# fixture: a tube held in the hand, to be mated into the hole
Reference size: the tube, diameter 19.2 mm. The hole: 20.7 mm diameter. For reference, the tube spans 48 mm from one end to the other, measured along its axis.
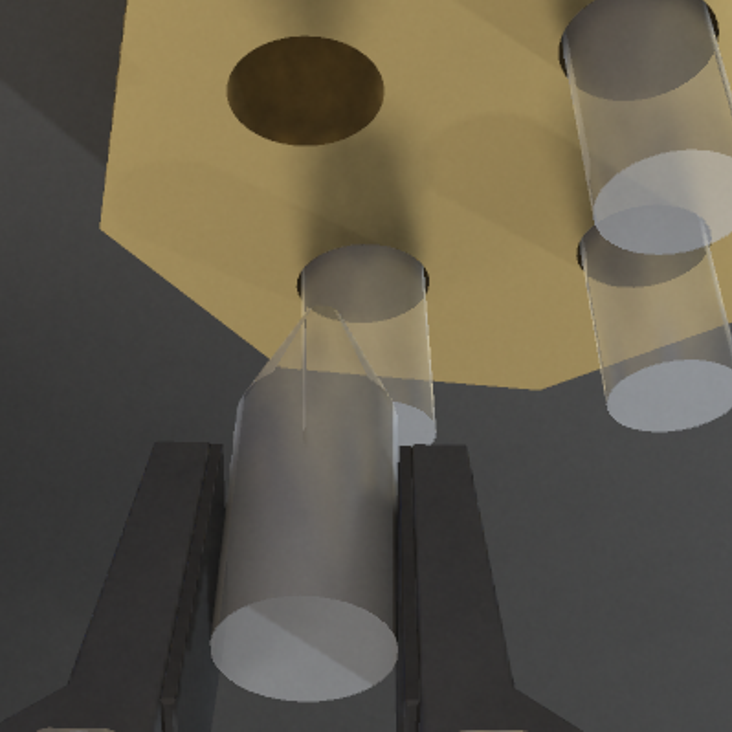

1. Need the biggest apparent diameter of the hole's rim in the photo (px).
157 px

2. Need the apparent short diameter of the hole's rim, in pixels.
109 px

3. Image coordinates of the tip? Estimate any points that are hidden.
(322, 318)

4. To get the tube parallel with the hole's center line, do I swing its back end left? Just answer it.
no

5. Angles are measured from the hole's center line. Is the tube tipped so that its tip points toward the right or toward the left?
Its tip points toward the right.

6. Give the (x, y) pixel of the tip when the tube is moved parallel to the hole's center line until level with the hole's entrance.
(319, 173)

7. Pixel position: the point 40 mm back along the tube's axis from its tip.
(308, 582)

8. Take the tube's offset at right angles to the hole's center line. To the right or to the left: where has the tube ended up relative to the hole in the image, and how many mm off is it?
To the right, 1.7 mm

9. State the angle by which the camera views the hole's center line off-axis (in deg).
45.9 degrees

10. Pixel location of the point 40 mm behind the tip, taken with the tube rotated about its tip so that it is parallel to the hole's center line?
(328, 616)

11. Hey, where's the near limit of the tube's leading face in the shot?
(322, 305)

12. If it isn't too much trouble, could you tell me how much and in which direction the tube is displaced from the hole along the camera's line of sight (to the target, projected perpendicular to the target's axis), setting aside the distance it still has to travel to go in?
16.2 mm away from the camera

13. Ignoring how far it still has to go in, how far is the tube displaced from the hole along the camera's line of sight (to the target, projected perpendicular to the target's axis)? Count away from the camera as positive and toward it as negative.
+16.2 mm

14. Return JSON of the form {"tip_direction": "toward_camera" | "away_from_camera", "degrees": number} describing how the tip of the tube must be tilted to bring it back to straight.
{"tip_direction": "toward_camera", "degrees": 10.8}

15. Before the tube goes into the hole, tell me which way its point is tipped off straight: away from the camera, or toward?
Away

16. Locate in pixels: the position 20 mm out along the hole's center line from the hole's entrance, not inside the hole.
(307, 211)

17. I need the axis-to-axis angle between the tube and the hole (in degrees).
11.2 degrees
